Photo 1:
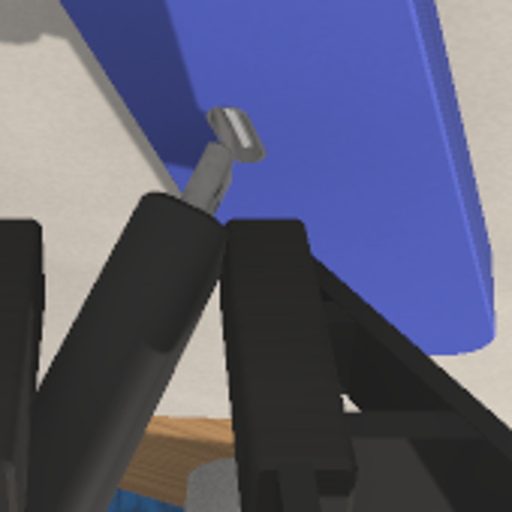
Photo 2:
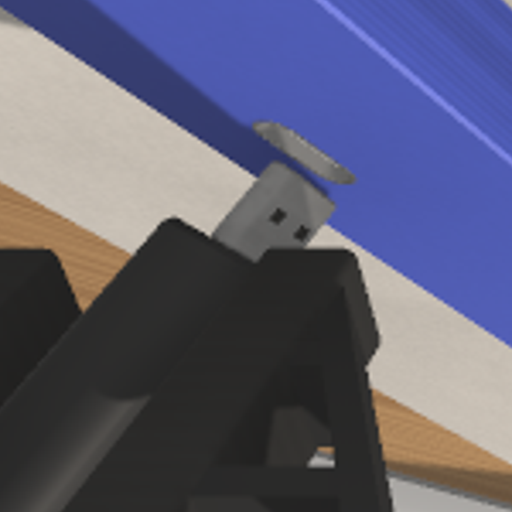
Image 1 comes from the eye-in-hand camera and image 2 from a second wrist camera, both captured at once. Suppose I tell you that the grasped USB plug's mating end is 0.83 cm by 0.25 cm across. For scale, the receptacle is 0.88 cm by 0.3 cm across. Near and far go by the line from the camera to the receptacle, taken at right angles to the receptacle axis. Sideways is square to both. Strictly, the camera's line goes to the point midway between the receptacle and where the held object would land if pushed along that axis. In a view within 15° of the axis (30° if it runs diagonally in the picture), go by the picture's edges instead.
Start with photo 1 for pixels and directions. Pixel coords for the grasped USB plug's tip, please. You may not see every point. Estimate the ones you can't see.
(220, 161)

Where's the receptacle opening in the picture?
(237, 135)

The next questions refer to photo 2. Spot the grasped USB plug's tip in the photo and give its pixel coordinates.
(307, 183)

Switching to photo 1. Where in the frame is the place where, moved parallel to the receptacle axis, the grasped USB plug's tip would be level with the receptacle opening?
(221, 153)

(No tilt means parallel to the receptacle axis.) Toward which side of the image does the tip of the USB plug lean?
Right

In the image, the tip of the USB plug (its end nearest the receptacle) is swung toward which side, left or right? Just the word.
right

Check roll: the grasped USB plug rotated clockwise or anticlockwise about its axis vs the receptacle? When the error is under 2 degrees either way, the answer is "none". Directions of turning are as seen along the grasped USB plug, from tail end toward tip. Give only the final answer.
clockwise

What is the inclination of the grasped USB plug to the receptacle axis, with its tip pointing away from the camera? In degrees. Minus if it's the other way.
-6

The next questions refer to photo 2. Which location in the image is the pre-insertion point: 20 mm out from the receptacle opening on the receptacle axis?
(174, 406)

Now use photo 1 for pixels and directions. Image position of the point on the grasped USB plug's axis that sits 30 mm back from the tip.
(57, 479)

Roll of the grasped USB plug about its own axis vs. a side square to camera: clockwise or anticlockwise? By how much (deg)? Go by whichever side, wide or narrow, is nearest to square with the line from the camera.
anticlockwise, 9 degrees

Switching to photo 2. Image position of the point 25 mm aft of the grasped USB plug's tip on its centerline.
(66, 476)

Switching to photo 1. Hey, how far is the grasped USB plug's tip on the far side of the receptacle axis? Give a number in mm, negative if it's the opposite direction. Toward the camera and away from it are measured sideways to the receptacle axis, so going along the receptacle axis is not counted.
+3.5

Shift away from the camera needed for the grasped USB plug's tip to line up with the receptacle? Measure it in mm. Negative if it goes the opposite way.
-3.5

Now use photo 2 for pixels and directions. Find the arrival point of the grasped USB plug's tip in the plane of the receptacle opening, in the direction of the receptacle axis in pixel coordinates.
(311, 174)

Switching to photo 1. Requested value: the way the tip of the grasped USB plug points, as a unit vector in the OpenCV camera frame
[0.46, -0.78, 0.42]

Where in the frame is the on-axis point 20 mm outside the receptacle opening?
(213, 358)

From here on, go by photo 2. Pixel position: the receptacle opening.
(305, 153)

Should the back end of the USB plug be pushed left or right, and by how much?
Right, 12°

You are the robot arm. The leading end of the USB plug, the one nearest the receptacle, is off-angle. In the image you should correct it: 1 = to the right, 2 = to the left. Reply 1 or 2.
2
